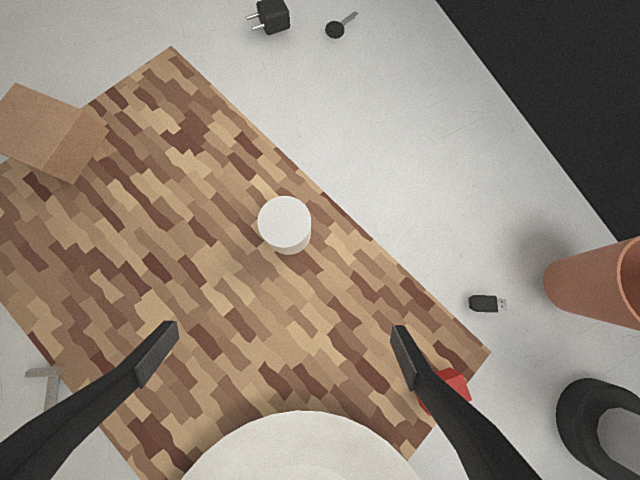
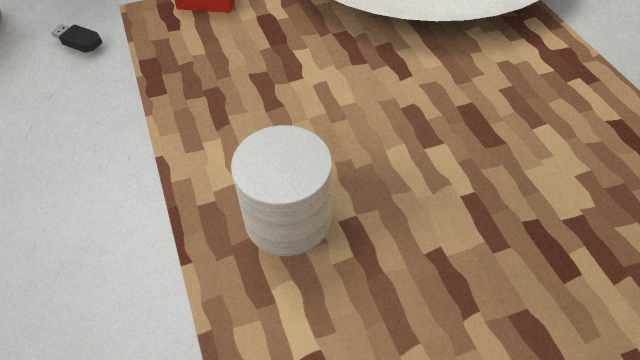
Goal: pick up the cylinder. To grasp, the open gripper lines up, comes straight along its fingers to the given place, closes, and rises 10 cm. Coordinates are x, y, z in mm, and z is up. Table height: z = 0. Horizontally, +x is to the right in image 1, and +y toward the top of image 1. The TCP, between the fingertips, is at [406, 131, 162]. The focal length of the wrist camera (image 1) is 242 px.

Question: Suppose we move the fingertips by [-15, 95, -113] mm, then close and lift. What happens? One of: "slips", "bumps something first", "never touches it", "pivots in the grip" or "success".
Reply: success

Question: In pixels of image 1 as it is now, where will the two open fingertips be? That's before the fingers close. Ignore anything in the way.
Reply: [234, 208] and [333, 211]
